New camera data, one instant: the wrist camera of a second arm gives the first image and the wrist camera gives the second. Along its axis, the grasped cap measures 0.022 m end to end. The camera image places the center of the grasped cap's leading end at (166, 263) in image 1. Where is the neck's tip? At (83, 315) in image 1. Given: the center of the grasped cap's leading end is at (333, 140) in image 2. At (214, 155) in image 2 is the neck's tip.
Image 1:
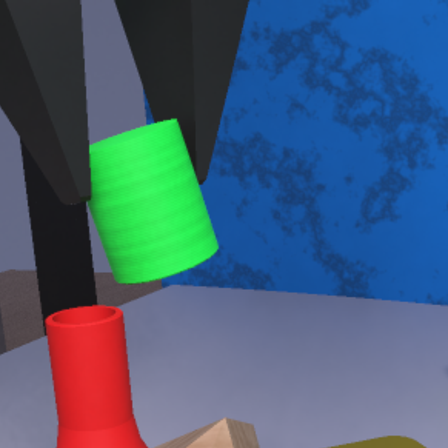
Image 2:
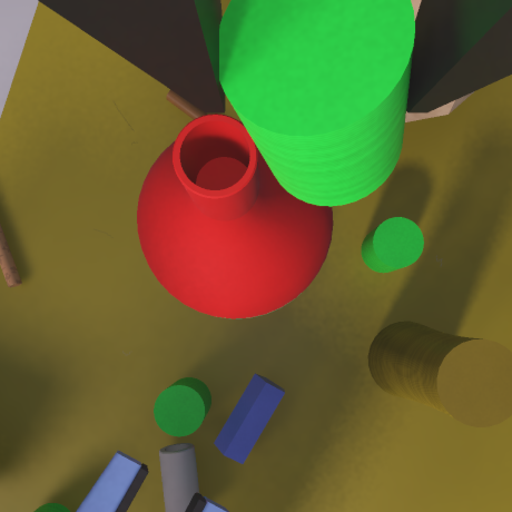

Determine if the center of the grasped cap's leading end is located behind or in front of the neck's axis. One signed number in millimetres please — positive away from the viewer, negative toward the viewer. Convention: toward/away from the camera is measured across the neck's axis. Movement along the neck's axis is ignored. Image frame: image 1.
8.2
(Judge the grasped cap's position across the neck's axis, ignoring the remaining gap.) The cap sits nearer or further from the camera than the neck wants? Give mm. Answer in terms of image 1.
Further, 8.2 mm.
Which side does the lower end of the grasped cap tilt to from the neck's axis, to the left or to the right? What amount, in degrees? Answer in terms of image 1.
13° right
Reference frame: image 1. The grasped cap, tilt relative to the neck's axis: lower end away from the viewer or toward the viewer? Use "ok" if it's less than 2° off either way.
Away
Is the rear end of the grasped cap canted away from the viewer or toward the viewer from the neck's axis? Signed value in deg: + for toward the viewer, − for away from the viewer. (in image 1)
3
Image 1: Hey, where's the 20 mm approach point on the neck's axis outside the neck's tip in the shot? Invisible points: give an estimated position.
(69, 190)
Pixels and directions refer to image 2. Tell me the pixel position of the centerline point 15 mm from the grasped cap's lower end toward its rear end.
(320, 82)
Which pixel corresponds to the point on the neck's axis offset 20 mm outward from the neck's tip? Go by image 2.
(195, 94)
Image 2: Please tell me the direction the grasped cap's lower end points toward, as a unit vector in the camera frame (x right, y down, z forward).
[0.23, 0.09, 0.97]
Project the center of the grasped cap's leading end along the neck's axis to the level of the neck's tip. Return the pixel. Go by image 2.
(328, 154)
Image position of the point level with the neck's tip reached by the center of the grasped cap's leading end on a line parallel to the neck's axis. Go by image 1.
(169, 295)
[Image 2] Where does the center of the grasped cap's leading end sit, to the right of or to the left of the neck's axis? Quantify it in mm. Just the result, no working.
16.5 mm right
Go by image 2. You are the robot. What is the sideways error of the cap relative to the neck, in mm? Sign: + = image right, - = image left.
+16.5 mm
